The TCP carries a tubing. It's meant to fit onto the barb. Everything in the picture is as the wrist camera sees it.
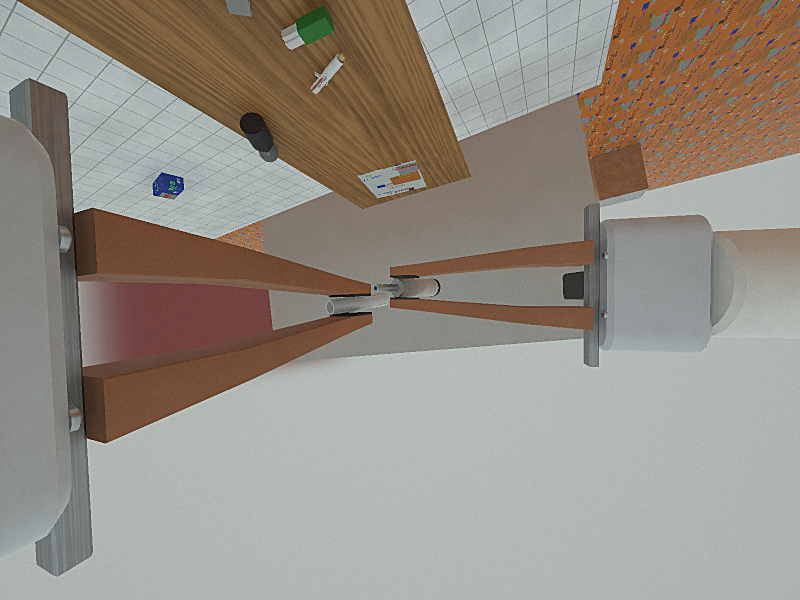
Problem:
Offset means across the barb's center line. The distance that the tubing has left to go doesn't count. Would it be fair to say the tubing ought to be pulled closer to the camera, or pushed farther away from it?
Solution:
pushed
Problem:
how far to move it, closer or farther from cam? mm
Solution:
farther, 9.4 mm
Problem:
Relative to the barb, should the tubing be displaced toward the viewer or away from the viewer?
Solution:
Away from the viewer
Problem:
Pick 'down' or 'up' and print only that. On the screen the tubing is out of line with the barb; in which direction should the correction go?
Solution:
up
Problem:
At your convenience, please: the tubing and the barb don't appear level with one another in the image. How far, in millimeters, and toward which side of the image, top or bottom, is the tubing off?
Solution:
Toward the bottom, 7.1 mm
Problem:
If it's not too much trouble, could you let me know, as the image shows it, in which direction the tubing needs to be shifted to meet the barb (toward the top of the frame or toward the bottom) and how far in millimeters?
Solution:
Toward the top of the frame, 7.1 mm
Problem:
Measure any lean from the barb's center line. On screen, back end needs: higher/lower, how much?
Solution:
Higher, 5°
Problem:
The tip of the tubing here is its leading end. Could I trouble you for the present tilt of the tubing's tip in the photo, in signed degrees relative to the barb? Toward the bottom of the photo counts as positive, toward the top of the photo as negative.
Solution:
-5°
